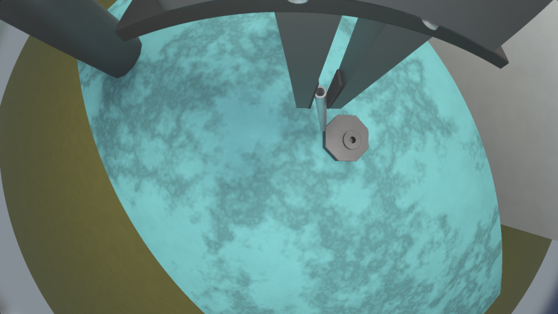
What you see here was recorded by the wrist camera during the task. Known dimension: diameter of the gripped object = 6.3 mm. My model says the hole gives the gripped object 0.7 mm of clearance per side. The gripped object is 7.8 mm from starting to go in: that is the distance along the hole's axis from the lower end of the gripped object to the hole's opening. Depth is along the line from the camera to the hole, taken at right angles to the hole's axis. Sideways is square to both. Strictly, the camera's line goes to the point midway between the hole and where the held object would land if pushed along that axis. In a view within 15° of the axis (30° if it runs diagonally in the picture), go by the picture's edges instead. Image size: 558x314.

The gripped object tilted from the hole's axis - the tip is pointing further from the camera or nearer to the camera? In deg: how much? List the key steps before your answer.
Tip at (323, 128)
50 mm back along its center line: (322, 118)
If it were straight, that would be at (336, 119)
The difference has a component of 12.1 px nearer to the camera
At about 1.2 px/mm, that's 12.1 / 1.2 = 10.1 mm
Its rear end leans asin(10.1 / 50) = 12° that way, so its tip points further from the camera
Answer: Further, 12°

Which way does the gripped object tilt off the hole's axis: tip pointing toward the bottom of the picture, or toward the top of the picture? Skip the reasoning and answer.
Down

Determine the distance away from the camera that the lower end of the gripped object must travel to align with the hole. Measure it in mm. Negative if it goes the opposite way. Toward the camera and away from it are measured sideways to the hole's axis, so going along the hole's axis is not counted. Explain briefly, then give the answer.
Tip at (323, 128), hole at (352, 139)
Gap along the axis ≈ 7.8 mm
Pushed straight in, it lands at (321, 129)
Its miss has a component of 24.6 px nearer to the camera
Scale that way ≈ 0.87 px/mm
Offset = 24.6 / 0.87 = 28.3 mm
Answer: 28.3

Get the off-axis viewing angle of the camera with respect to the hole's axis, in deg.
21°
